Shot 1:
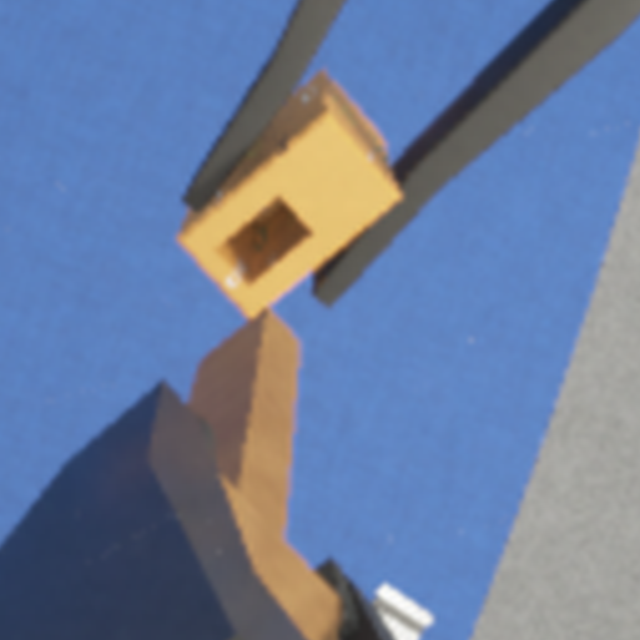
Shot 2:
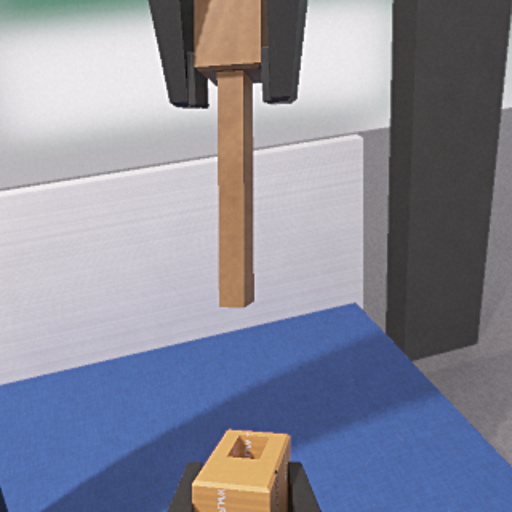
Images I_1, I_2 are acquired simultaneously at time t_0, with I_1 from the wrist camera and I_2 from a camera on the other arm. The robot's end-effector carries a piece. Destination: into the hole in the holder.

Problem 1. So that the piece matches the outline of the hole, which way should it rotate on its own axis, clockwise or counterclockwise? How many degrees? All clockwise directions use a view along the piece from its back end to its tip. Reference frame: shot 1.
0°
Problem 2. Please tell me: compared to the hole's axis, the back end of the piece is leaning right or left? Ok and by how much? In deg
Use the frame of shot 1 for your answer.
1° left
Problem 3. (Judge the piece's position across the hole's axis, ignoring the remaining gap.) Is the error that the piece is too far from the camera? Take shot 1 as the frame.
Yes
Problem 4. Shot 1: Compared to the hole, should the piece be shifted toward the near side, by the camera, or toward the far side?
Toward the near side, 6 mm.
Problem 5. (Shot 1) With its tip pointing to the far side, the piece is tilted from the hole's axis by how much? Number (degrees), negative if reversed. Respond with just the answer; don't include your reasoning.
-1
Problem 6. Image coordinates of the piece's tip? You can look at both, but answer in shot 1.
(249, 351)
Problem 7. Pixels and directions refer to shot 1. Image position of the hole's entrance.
(263, 241)
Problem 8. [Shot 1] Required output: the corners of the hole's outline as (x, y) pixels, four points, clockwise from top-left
(213, 249), (279, 194), (314, 233), (248, 287)
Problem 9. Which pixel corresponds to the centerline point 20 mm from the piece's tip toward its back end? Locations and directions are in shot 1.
(239, 405)
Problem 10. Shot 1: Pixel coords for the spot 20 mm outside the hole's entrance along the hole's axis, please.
(259, 274)
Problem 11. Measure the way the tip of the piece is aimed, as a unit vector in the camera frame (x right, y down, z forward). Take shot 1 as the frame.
[0.13, -0.28, 0.95]
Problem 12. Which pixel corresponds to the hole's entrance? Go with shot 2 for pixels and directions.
(248, 446)
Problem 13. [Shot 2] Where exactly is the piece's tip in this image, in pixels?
(237, 304)
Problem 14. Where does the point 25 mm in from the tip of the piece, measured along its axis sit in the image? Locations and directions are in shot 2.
(236, 216)
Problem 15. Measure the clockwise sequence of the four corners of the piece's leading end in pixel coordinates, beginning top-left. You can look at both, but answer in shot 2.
(218, 307), (230, 300), (254, 301), (244, 308)
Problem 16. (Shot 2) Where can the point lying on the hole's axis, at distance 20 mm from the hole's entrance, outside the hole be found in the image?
(248, 375)
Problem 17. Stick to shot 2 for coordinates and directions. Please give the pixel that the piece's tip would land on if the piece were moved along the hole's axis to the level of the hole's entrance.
(238, 439)
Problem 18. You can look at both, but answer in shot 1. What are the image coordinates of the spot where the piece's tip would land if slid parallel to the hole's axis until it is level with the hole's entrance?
(260, 273)
